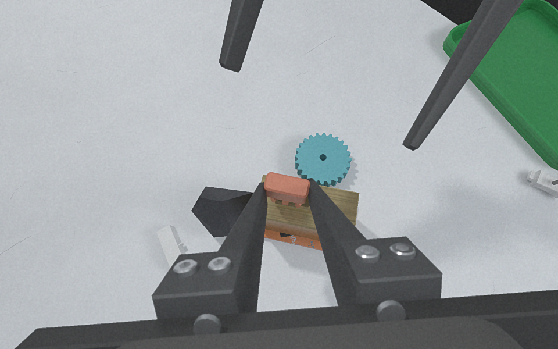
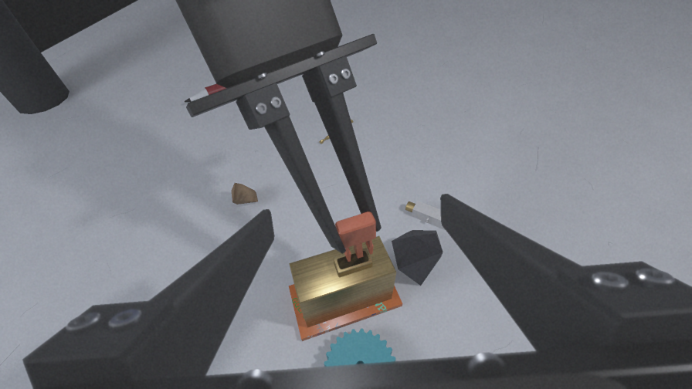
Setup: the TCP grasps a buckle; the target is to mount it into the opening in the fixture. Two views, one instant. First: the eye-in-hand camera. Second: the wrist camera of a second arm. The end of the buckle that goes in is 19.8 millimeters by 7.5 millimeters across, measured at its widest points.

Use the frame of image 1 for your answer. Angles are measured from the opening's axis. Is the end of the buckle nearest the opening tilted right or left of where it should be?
left
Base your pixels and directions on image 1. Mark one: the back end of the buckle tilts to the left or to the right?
right
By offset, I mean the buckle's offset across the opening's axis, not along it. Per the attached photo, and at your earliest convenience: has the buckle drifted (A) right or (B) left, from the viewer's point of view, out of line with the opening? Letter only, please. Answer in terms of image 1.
B
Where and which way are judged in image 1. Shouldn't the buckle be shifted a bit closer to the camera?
No
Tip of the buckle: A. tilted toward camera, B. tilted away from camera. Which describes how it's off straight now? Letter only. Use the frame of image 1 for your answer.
B
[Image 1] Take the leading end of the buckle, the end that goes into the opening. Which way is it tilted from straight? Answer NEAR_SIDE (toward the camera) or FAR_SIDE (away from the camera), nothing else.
FAR_SIDE
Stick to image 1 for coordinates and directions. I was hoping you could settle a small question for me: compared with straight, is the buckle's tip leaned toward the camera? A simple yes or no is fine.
No
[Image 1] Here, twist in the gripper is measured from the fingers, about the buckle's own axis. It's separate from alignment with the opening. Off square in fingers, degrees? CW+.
+17.3°
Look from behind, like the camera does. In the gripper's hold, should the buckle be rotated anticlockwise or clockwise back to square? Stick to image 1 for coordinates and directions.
It should be rotated anticlockwise by 17.3 degrees.
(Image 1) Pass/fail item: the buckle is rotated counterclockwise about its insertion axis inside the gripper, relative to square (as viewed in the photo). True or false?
False
